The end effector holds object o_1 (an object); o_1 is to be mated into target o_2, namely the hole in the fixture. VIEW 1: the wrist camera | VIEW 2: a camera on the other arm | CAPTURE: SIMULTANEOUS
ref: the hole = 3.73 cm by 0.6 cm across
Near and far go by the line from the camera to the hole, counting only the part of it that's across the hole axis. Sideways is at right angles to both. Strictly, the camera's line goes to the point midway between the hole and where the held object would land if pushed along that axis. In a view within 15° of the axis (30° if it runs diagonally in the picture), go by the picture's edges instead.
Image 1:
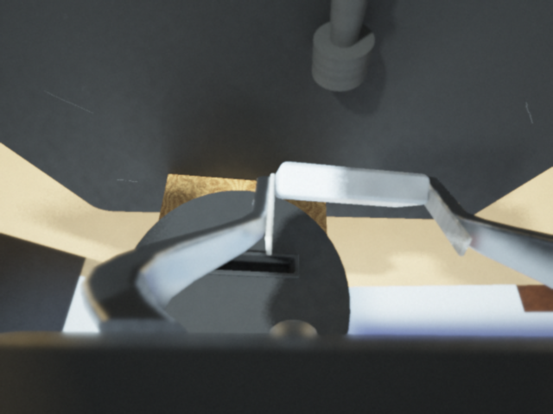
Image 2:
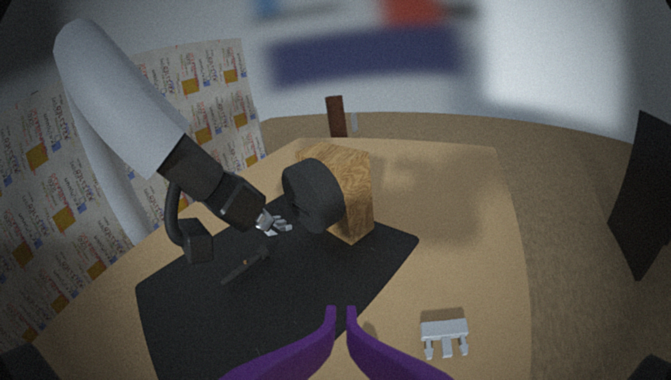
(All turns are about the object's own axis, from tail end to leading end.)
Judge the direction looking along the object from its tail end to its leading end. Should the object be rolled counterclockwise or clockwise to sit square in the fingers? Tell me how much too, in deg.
counterclockwise, 3 deg

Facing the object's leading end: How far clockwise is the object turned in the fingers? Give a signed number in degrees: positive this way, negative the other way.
-3

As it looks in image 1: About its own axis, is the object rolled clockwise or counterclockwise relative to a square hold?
clockwise

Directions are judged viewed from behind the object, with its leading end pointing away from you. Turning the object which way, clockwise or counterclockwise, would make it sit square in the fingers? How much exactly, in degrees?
counterclockwise, 3 deg
